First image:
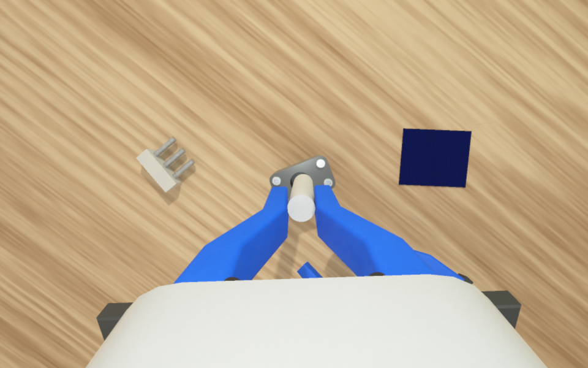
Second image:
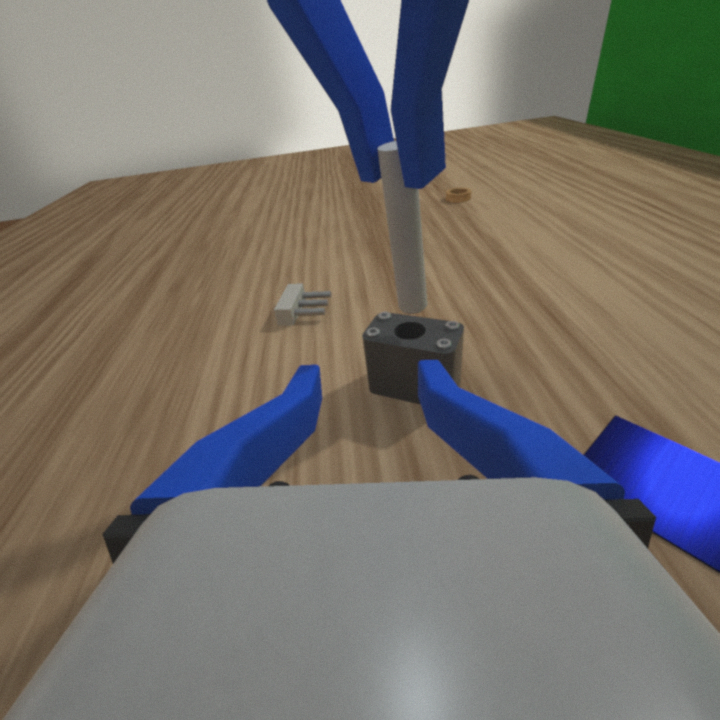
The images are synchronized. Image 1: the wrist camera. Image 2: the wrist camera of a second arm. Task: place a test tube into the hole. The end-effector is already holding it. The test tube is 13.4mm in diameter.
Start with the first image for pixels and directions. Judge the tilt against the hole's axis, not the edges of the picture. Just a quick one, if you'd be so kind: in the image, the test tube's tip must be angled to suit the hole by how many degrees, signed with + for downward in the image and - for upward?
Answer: +4°
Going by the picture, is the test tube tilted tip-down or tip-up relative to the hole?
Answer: tip-up
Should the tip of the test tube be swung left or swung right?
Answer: It should be swung left.
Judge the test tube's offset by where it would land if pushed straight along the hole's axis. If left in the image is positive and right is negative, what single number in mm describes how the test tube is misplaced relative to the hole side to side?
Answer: -2 mm
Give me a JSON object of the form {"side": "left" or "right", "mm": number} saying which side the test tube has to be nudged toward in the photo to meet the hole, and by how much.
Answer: {"side": "left", "mm": 2}
